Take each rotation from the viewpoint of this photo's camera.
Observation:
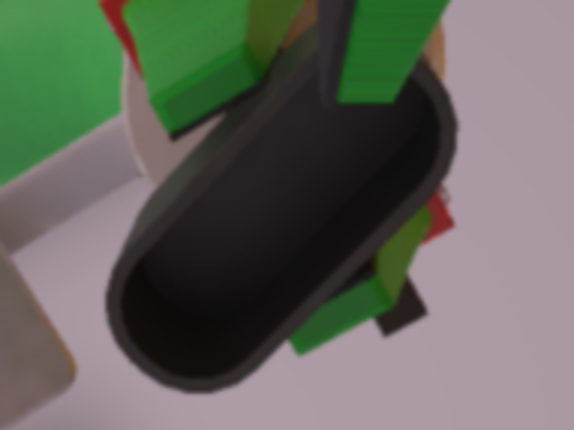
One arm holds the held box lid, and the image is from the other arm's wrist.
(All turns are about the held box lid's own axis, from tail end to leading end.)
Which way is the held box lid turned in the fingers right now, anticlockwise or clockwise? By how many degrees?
17° anticlockwise
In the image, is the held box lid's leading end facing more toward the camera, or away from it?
toward
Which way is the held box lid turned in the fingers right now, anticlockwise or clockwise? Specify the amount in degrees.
17° anticlockwise
